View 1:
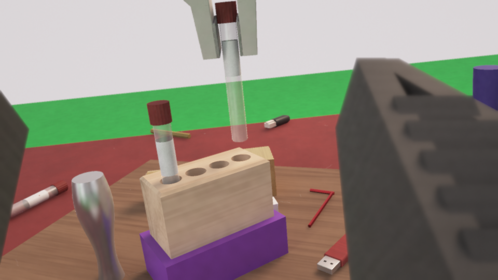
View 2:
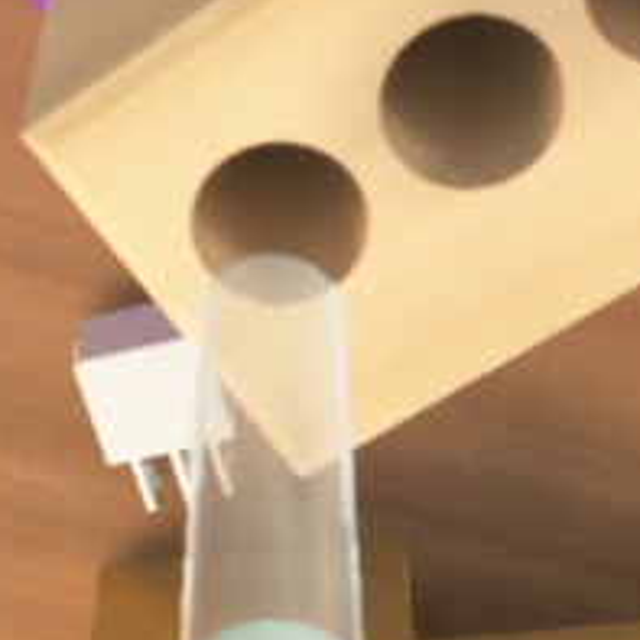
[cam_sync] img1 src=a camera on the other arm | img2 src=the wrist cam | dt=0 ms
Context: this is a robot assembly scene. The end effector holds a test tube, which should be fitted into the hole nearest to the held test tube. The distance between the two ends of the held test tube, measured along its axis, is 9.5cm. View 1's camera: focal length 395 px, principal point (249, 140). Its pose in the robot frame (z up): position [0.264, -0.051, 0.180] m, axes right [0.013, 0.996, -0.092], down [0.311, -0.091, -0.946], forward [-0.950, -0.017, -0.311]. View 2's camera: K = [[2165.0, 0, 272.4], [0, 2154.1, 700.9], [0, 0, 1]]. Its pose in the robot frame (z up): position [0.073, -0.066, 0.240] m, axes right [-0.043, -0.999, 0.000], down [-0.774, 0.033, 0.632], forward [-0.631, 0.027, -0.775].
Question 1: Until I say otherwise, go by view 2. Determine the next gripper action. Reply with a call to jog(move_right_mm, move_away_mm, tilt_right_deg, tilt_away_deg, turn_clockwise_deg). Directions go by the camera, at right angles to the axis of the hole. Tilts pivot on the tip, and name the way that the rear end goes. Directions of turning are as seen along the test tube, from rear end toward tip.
jog(0.7, -0.6, 0, 0, 0)
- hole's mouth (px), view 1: (240, 157)
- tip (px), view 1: (240, 139)
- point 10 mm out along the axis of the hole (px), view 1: (239, 144)
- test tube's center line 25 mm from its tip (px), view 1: (236, 106)
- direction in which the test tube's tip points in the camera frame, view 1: [0.09, 0.95, 0.31]
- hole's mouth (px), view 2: (279, 225)
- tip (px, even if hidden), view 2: (271, 313)
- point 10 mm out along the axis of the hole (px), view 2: (280, 283)
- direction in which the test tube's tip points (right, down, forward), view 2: [0.00, -0.63, 0.78]
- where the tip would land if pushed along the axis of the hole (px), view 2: (271, 232)
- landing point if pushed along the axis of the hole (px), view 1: (241, 157)
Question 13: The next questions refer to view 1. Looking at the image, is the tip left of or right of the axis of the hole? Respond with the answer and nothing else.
right
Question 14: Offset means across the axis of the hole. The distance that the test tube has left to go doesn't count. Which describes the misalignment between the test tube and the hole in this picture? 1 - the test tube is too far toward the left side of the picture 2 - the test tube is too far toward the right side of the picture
2
